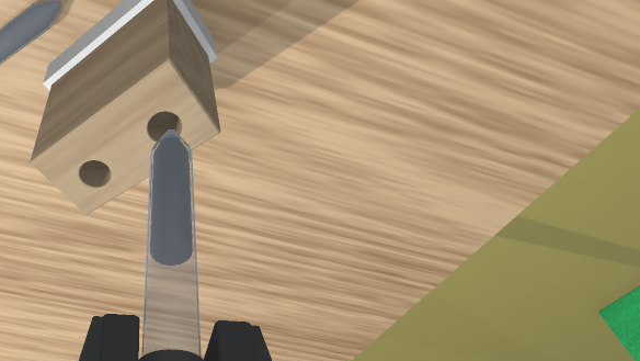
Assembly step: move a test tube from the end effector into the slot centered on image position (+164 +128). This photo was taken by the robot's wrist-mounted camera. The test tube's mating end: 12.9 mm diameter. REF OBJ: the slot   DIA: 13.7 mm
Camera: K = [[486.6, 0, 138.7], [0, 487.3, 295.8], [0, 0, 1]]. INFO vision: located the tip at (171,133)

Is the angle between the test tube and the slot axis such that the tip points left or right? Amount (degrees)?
Right, 1°

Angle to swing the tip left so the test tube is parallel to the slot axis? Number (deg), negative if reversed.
1

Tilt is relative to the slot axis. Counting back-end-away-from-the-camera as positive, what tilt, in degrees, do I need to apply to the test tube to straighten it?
-2 degrees

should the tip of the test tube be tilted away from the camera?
yes

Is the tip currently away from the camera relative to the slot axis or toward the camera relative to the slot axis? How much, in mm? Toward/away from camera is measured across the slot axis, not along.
Toward, 17 mm

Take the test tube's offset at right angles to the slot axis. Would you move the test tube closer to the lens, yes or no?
No
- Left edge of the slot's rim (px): (147,129)
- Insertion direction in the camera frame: [0.02, -0.76, 0.65]
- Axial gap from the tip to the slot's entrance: 32 mm
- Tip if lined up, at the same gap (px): (166,178)
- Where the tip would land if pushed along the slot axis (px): (169,85)
